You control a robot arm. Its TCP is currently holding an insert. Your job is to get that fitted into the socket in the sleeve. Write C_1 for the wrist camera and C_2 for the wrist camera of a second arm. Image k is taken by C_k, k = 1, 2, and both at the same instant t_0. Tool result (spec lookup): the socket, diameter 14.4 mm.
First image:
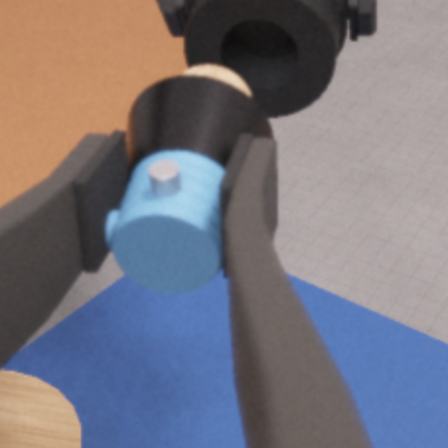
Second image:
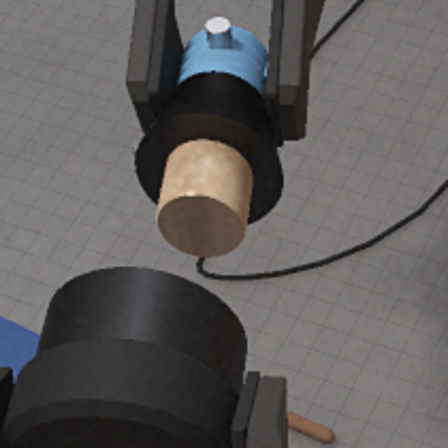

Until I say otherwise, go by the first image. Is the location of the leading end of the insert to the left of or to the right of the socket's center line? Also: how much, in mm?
5.8 mm left

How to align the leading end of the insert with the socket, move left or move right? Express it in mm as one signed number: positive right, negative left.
5.8

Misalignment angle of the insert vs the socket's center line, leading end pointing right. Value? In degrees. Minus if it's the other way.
0

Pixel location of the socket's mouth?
[259, 55]

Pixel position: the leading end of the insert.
[212, 99]

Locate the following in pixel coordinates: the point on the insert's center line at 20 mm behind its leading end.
[190, 171]

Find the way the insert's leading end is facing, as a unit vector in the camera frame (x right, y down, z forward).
[0.02, -0.64, 0.76]

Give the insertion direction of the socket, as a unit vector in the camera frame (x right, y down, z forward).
[0.02, -0.64, 0.76]

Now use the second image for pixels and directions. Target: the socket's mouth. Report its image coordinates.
[148, 334]

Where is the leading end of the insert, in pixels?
[200, 227]

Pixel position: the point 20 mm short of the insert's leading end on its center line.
[216, 136]

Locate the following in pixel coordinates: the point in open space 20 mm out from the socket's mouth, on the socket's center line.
[168, 231]

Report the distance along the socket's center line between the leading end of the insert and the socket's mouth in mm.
18.8 mm

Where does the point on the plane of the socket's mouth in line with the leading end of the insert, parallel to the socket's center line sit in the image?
[184, 324]

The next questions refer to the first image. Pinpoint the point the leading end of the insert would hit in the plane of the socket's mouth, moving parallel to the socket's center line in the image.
[229, 43]
